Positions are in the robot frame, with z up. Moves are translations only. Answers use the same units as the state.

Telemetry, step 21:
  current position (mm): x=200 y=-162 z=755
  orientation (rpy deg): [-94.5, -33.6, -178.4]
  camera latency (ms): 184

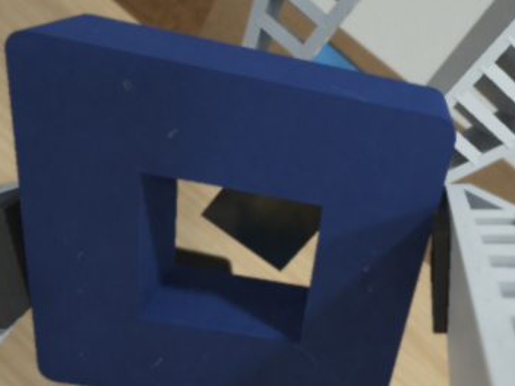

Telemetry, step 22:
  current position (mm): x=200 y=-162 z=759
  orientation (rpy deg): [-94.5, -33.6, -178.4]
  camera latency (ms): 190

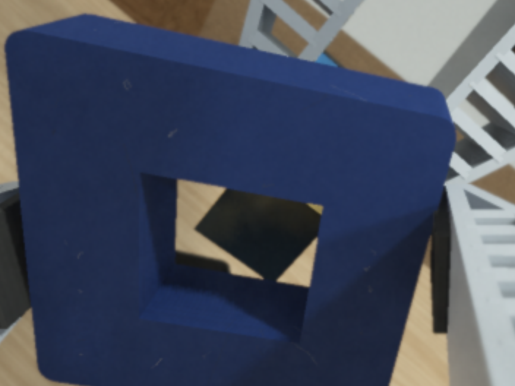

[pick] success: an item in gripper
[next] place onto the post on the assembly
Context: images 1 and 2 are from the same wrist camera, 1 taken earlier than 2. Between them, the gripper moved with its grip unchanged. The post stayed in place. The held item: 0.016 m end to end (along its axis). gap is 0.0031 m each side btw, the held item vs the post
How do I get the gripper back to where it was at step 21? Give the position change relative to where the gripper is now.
x=0 y=0 z=-4

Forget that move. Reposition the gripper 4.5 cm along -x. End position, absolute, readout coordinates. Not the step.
x=155 y=-162 z=759

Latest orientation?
[-94.5, -33.6, -178.4]
